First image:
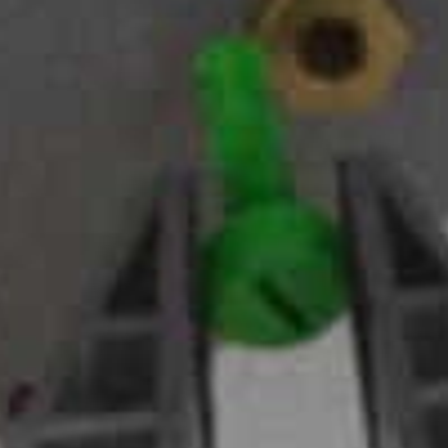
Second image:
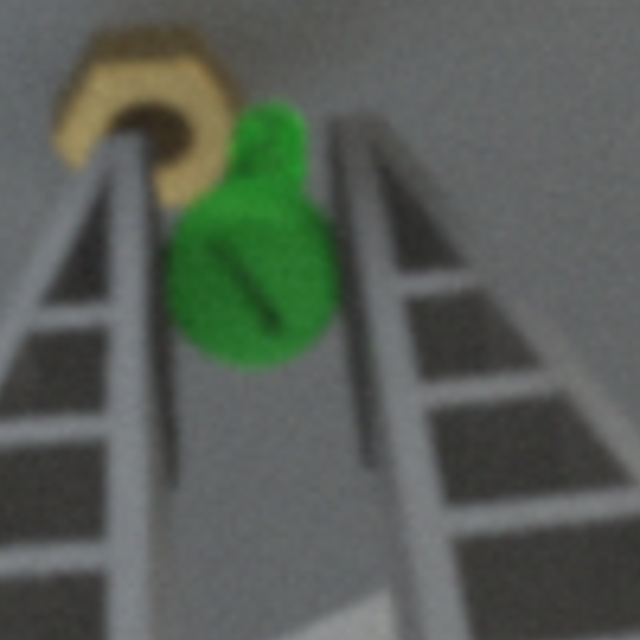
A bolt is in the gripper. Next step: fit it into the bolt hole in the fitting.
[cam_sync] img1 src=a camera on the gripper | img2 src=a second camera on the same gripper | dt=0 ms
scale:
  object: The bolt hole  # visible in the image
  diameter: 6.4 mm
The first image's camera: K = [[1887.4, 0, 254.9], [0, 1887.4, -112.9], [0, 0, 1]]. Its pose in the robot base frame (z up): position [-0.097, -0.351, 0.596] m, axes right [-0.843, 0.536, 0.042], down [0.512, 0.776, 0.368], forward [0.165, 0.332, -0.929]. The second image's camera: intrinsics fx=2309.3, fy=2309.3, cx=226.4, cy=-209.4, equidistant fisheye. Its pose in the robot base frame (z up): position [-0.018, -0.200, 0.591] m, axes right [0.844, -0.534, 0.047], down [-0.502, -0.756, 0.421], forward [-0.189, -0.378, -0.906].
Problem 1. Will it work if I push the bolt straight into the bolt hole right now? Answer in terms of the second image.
Not yet. Swing the bolt's tail end 5 deg to the right and 14 deg away from the viewer, pivoting on its leading end. Shift the bolt 9 mm to the left. Then guide it straight in.
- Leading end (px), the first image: (230, 61)
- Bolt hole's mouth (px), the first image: (330, 51)
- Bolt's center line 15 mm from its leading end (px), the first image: (255, 181)
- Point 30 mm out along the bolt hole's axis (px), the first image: (362, 234)
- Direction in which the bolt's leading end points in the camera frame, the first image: [-0.15, -0.58, 0.80]
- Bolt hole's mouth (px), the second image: (150, 139)
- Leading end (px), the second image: (269, 139)
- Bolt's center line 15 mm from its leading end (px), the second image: (259, 213)
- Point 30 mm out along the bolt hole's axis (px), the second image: (158, 397)
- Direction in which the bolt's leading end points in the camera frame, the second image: [0.06, -0.19, 0.98]
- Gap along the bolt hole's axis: 1 mm
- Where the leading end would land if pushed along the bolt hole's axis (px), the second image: (268, 133)
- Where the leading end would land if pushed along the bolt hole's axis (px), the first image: (229, 56)
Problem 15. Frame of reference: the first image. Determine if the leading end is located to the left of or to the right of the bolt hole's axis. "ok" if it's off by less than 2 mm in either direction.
Left
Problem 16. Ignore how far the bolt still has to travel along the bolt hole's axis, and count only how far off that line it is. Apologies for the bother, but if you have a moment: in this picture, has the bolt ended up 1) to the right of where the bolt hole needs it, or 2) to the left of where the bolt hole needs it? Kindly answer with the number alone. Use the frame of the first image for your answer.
2
